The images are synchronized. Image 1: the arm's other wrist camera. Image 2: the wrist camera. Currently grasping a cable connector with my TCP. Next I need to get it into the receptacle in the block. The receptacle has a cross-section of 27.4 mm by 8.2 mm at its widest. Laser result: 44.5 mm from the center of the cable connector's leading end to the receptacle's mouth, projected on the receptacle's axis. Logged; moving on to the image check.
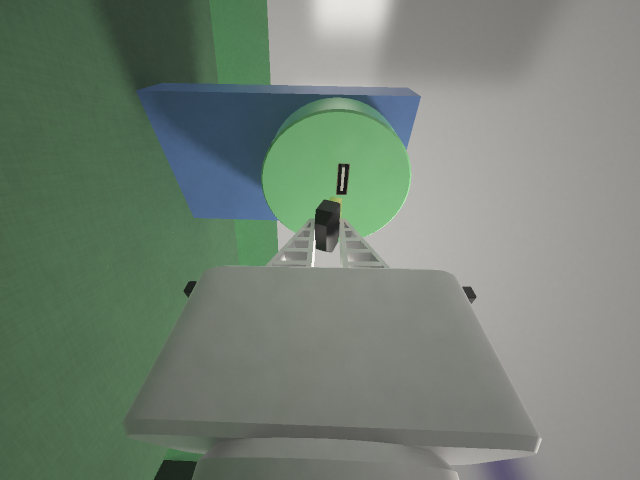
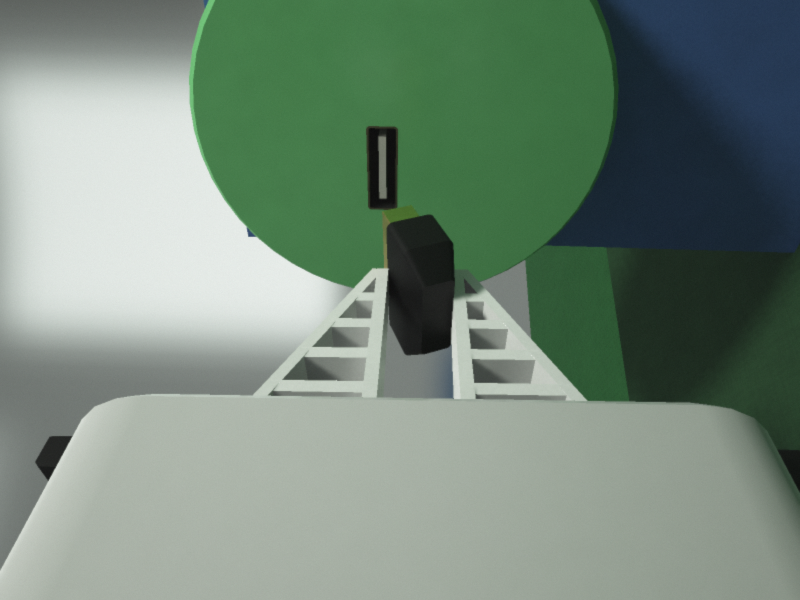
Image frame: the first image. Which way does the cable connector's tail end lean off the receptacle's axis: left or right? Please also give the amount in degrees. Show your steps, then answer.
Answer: Leading end at (336, 214)
20 mm back along its center line: (324, 232)
If it were straight, that would be at (336, 234)
The difference has a component of 12.2 px left
At about 1.65 px/mm, that's 12.2 / 1.65 = 7.4 mm
Its tail end leans asin(7.4 / 20) = 22° that way, so its leading end points right
Final answer: 22 degrees left

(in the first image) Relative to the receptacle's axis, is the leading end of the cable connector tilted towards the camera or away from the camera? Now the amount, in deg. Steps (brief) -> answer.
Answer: Leading end at (336, 214)
20 mm back along its center line: (324, 232)
If it were straight, that would be at (336, 234)
The difference has a component of 1.2 px towards the camera
At about 1.23 px/mm, that's 1.2 / 1.23 = 1.0 mm
Its tail end leans asin(1.0 / 20) = 3° that way, so its leading end points away from the camera
Final answer: 3 degrees away

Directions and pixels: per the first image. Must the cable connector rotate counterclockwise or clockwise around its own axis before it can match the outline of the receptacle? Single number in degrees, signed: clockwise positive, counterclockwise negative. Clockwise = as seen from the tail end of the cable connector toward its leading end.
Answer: 1

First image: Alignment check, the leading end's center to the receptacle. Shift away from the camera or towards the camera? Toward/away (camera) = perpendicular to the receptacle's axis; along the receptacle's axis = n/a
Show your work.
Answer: The first image: leading end at (336, 214), receptacle at (342, 180)
The second image: leading end at (397, 252), receptacle at (382, 170)
Let g be the gap along the axis, d the offset away from the first image's camera, and s the offset to the right in the first image
s ≈ -6.4 mm
In the first image it looks 21.8 mm out along the axis: 0.48 g + 0.88 d + 0.03 s = 21.8
In the second image it looks 19.6 mm out along the axis: 0.48 g - 0.85 d + 0.2 s = 19.6
Solving: g = 44.6 mm, d = 0.6 mm
Final answer: towards

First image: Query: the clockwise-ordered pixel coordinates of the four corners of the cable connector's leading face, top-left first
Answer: (331, 196), (342, 198), (340, 230), (330, 228)

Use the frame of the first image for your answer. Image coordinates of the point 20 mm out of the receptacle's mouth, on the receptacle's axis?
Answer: (343, 193)

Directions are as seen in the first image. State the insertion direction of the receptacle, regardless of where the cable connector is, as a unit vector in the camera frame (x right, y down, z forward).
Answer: [0.03, -0.66, 0.75]

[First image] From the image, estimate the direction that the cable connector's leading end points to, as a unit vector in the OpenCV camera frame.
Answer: [0.40, -0.60, 0.69]

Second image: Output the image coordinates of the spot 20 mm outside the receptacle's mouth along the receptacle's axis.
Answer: (378, 204)

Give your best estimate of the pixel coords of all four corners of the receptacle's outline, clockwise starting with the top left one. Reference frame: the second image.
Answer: (368, 127), (396, 128), (395, 208), (370, 207)

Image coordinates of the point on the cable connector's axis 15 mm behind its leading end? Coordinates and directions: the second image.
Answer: (419, 289)

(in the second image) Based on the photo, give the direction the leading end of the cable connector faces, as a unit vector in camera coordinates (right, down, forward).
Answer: [-0.34, -0.62, 0.70]

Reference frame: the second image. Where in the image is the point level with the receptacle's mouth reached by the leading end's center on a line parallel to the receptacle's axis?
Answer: (402, 166)

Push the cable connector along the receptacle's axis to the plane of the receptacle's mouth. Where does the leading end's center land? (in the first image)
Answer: (334, 181)
